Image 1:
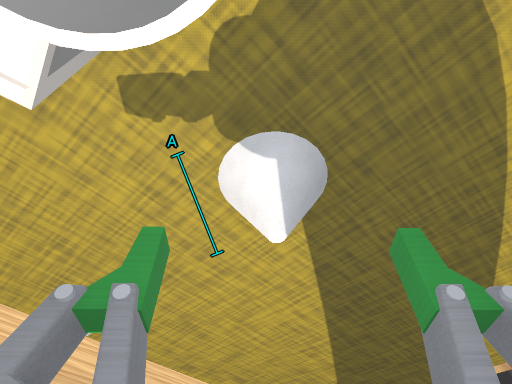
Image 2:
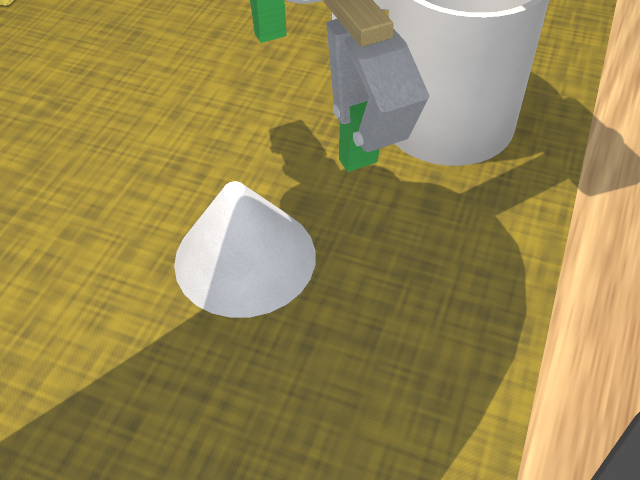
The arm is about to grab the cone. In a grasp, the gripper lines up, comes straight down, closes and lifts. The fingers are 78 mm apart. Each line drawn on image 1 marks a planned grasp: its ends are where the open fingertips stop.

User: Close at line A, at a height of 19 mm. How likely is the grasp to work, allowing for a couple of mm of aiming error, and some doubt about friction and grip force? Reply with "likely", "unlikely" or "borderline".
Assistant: unlikely
